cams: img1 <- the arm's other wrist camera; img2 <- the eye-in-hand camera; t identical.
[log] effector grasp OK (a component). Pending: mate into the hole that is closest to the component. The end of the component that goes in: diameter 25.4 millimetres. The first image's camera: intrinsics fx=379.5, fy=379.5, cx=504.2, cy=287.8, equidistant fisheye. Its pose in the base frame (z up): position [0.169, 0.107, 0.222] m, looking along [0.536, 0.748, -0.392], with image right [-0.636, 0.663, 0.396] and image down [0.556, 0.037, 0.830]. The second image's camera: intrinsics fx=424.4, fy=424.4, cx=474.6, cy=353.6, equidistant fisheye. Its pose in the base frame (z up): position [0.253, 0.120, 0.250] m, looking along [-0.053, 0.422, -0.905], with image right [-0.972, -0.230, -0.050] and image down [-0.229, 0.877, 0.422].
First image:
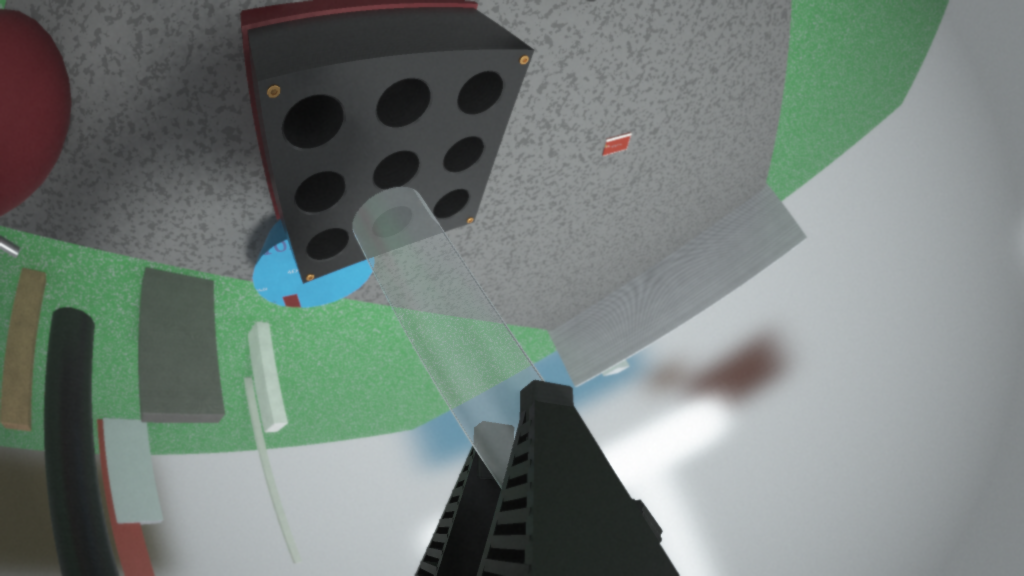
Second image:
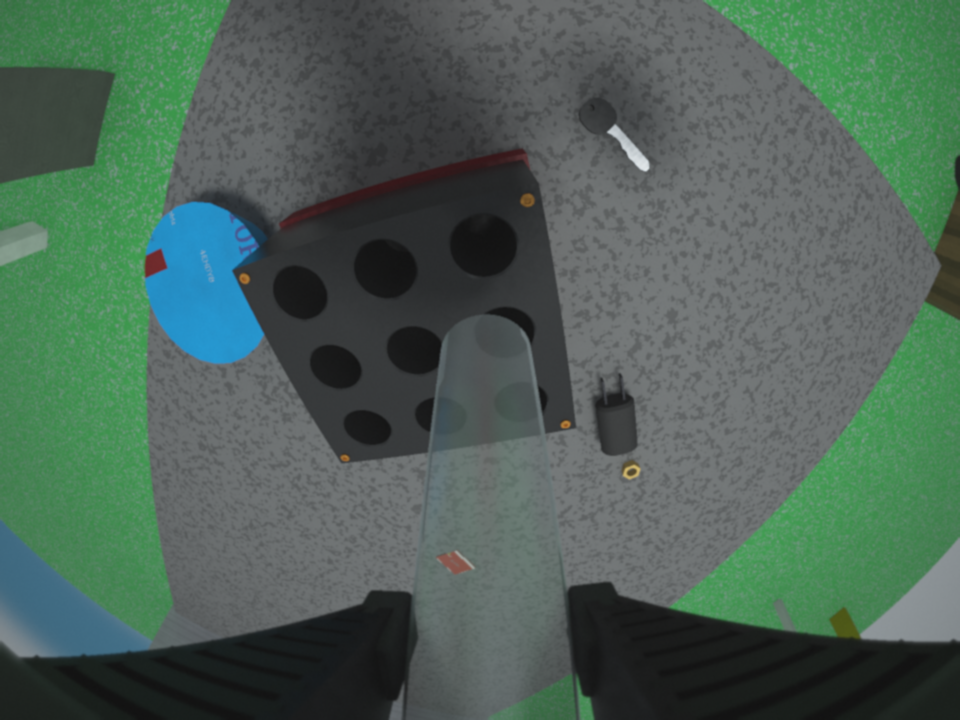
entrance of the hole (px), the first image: [314, 123]
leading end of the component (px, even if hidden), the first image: [386, 213]
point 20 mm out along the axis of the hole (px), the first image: [326, 151]
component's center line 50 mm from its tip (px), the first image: [462, 340]
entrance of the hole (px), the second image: [483, 247]
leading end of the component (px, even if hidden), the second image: [485, 351]
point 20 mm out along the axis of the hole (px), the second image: [484, 267]
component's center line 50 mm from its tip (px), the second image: [488, 496]
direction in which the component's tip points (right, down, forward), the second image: [0.01, -0.57, 0.82]
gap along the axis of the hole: 0.0573 m
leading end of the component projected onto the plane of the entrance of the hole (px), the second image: [484, 270]
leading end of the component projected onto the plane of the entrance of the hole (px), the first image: [337, 122]
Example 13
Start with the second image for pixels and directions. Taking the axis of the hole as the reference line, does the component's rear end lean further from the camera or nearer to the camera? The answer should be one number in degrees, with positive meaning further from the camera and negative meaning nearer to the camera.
0.0
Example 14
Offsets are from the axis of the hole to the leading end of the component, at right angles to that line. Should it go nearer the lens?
Yes
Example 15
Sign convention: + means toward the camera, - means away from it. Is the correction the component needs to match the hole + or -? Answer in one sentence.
The correction is +.
